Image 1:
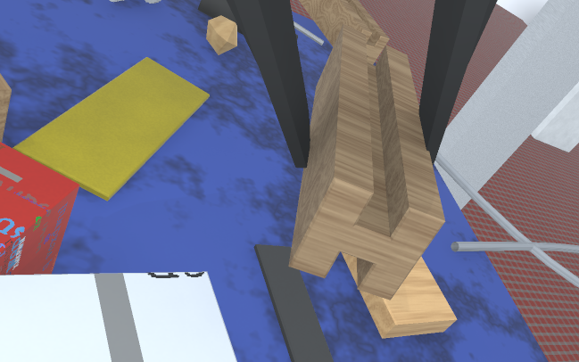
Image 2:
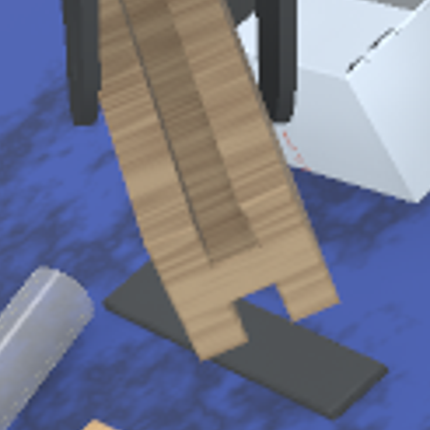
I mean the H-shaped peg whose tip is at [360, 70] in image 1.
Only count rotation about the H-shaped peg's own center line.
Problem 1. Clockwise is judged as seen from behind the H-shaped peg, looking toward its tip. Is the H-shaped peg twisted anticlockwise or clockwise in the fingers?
clockwise

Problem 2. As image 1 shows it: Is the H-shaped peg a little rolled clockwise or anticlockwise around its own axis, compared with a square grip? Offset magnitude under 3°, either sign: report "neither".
clockwise

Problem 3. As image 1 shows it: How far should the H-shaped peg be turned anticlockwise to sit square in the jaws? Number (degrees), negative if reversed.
+26
